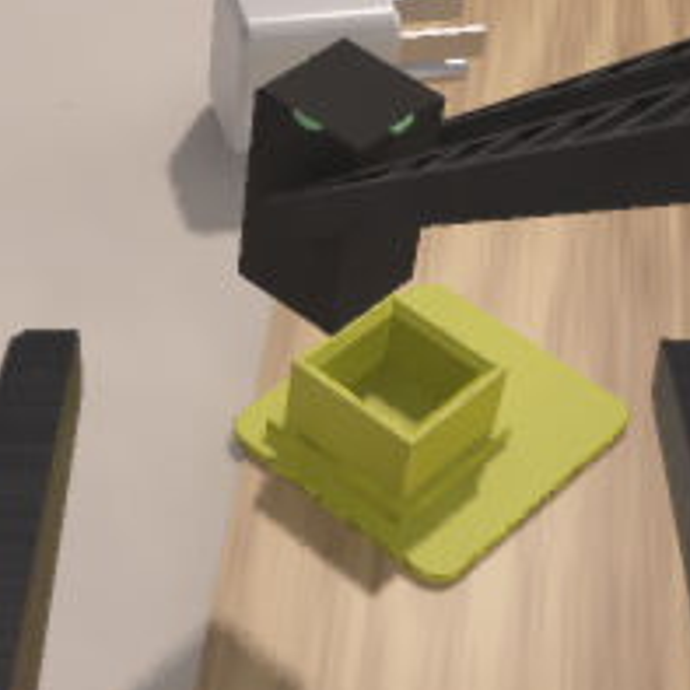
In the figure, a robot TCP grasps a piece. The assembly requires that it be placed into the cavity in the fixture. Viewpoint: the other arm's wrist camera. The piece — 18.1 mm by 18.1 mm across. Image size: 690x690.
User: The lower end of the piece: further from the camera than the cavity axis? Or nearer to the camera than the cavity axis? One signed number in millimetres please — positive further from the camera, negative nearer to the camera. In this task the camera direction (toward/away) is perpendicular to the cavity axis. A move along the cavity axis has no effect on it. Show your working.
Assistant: Tip at (324, 278), cavity at (401, 363)
Gap along the axis ≈ 28.1 mm
Pushed straight in, it lands at (306, 411)
Its miss has a component of 62.4 px nearer to the camera
Scale that way ≈ 4.48 px/mm
Offset = 62.4 / 4.48 = 13.9 mm
Final answer: -13.9

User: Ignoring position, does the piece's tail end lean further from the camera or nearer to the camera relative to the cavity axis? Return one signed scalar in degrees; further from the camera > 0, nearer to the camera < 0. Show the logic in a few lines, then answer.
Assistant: If it were straight, the piece would be seen about 48° from end-on
It's seen about 48° from end-on
Its tail end leans 48 - 48 = 0°
Final answer: 0

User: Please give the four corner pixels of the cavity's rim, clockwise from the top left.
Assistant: (317, 361), (393, 306), (483, 366), (408, 424)

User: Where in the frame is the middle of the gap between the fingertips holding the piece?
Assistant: (329, 188)

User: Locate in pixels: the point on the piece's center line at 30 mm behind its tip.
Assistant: (348, 112)

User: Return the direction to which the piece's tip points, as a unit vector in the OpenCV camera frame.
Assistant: [-0.09, 0.69, 0.72]

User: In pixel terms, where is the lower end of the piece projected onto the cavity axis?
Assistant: (426, 231)

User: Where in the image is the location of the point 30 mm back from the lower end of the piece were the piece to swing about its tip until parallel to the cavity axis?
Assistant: (348, 112)
